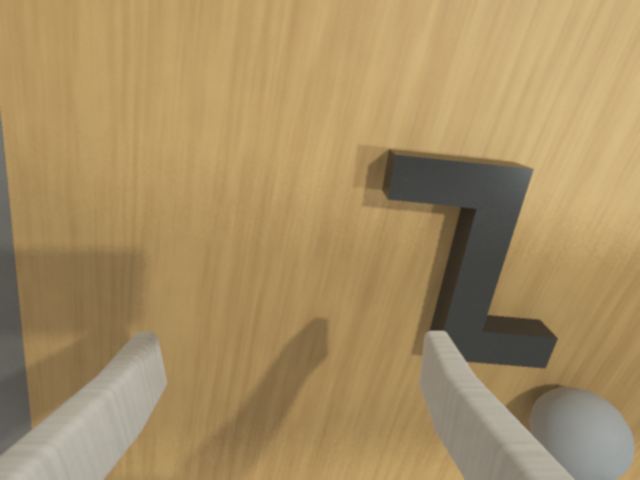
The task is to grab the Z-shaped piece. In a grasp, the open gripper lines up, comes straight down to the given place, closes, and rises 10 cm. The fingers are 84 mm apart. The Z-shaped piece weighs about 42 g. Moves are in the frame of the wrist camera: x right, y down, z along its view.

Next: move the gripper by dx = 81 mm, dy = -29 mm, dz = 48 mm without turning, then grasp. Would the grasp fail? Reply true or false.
false
